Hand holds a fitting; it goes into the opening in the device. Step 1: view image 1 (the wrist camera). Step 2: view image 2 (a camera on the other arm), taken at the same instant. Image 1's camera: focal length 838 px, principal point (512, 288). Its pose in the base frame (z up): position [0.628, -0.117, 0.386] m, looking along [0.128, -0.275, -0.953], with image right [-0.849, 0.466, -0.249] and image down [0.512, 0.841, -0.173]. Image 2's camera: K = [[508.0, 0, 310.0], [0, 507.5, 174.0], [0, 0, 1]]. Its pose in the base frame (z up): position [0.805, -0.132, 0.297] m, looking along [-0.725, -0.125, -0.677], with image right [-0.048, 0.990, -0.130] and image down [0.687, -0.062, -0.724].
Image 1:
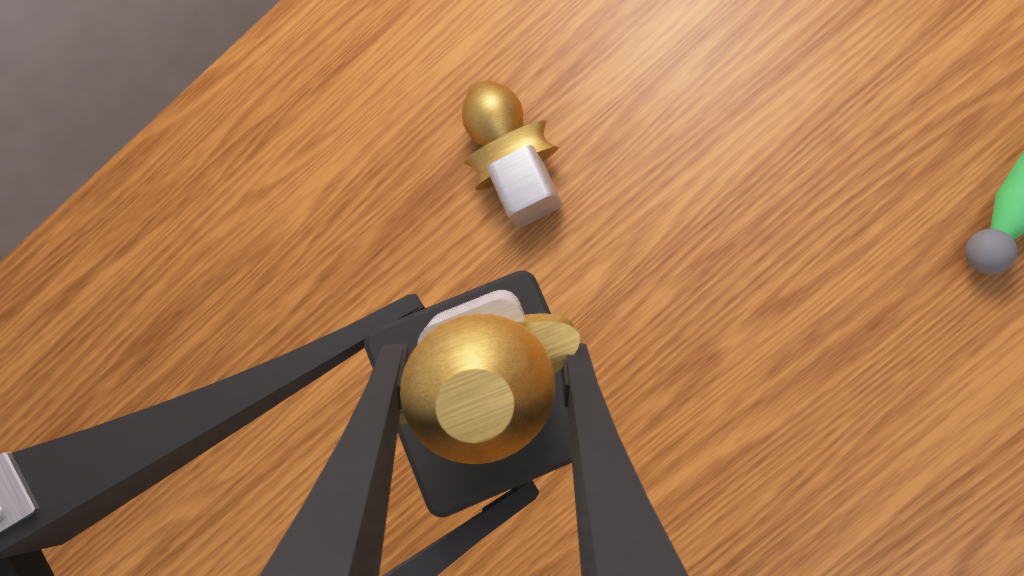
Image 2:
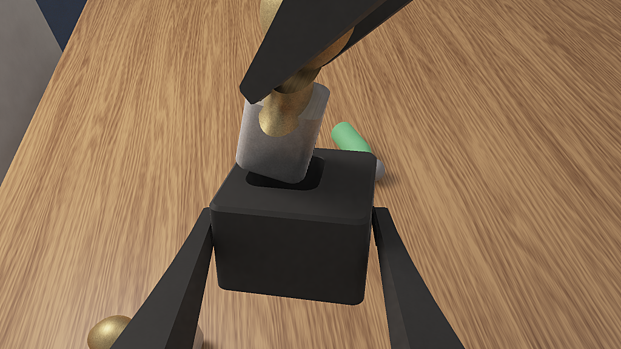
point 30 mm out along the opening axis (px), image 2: (285, 90)

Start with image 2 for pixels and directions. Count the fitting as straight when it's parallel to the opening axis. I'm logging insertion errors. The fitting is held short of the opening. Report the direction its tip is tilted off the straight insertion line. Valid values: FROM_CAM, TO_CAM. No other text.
FROM_CAM

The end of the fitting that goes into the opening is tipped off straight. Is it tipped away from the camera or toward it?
away
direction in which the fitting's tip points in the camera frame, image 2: [-0.22, 0.76, 0.61]
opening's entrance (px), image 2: (287, 169)
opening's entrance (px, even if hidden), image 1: (488, 365)
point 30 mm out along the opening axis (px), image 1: (487, 352)
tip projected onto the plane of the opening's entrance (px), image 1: (485, 347)

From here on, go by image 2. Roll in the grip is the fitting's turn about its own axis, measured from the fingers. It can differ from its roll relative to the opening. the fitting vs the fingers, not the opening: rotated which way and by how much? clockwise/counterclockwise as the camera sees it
counterclockwise, 21°
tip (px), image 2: (275, 157)

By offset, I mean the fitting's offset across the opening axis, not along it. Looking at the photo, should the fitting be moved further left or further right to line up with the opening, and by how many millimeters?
Further right, 4.2 mm

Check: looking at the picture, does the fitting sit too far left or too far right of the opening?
Too far left

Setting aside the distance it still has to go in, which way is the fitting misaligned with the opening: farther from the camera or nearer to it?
Farther

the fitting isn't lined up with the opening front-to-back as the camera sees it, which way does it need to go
forward, toward the camera

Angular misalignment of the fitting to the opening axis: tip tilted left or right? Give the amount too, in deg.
left, 12 degrees

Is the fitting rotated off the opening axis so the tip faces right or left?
left
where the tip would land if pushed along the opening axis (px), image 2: (275, 167)
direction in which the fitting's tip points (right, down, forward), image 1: [0.00, -0.08, 1.00]
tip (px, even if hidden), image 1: (485, 346)
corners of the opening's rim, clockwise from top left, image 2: (261, 151), (327, 156), (316, 191), (242, 184)
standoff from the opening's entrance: 4.1 mm

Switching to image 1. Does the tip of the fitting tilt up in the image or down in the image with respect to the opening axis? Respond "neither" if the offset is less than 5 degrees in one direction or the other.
up
